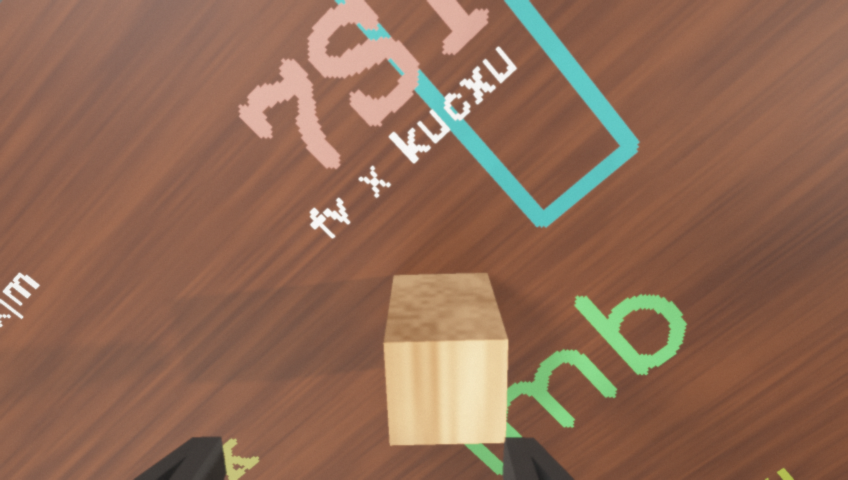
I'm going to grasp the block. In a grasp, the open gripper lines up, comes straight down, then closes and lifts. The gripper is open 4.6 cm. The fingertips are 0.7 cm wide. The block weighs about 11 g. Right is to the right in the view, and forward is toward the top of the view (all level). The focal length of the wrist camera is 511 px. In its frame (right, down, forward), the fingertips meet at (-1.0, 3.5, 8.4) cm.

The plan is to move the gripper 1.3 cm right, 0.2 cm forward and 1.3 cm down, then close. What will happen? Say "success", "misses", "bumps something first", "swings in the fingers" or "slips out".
misses
